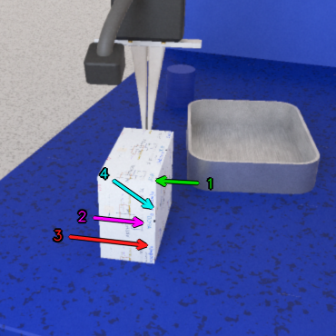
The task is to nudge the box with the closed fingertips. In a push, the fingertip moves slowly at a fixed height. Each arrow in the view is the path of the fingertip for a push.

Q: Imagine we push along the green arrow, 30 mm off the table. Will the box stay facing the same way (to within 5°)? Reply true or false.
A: false
